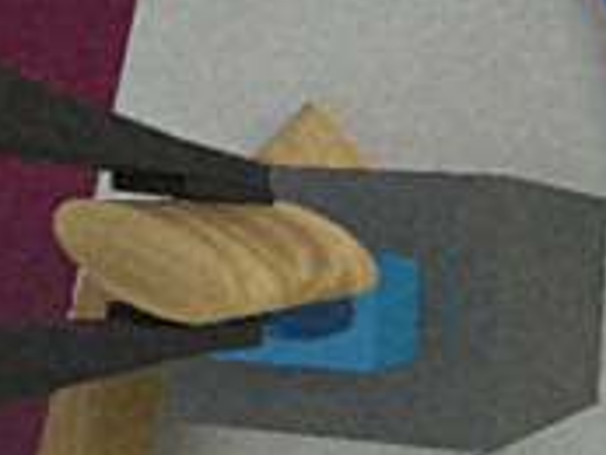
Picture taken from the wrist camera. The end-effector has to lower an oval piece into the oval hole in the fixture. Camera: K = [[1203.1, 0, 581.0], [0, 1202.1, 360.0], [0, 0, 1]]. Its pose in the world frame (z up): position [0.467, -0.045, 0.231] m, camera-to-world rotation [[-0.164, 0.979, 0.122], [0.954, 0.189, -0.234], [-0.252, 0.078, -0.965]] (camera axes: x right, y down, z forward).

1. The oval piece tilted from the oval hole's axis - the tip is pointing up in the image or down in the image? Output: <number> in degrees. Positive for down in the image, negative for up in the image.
-3
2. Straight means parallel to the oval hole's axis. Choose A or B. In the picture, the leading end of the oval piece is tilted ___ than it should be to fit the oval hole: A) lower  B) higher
B
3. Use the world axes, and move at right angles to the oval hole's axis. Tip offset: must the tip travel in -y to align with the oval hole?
yes
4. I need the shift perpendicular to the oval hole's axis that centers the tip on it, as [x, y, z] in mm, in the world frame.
[9.7, -8.3, 0.0]
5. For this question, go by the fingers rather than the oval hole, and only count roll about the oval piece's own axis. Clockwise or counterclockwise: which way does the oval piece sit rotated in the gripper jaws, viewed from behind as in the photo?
Clockwise
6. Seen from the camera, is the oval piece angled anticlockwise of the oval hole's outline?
No
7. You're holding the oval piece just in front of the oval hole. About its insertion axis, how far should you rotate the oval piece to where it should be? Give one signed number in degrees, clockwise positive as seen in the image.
-24°
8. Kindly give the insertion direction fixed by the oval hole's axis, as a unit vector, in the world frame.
[0.00, 0.00, -1.00]
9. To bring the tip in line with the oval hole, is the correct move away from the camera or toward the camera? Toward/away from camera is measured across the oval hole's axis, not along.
away
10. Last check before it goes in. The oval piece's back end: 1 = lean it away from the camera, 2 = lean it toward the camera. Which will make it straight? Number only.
1
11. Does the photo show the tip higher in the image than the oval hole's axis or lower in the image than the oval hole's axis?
higher
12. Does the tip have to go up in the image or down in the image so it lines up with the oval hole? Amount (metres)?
down, 0.008 m
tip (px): [309, 246]
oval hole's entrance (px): [283, 307]
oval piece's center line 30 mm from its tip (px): [188, 256]
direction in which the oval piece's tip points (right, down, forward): [0.18, -0.13, 0.97]
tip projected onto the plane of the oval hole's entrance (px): [348, 248]
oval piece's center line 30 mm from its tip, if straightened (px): [169, 243]
